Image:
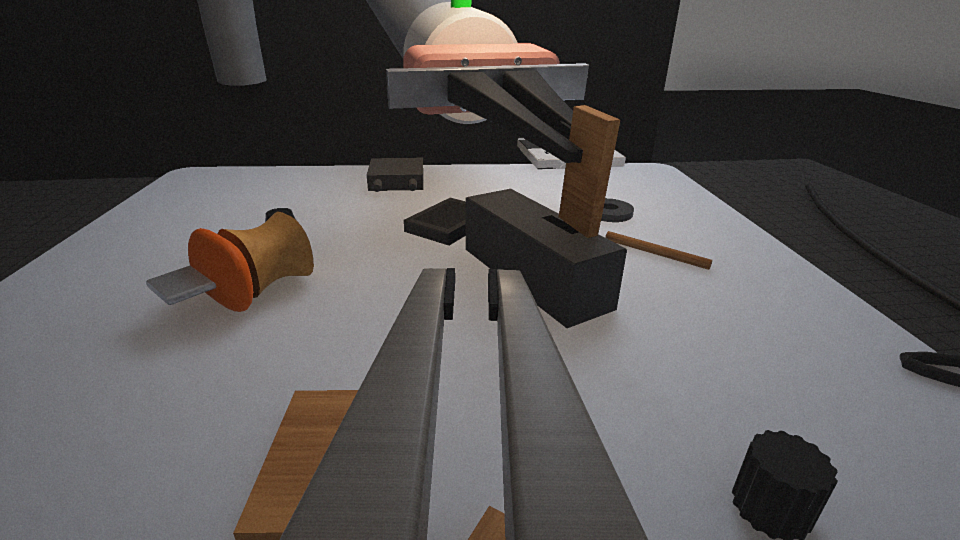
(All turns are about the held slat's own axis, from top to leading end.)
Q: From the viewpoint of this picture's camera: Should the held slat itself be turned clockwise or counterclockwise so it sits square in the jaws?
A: Clockwise
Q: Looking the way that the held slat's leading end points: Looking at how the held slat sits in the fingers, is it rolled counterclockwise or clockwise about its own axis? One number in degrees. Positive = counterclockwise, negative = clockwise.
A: 9.6
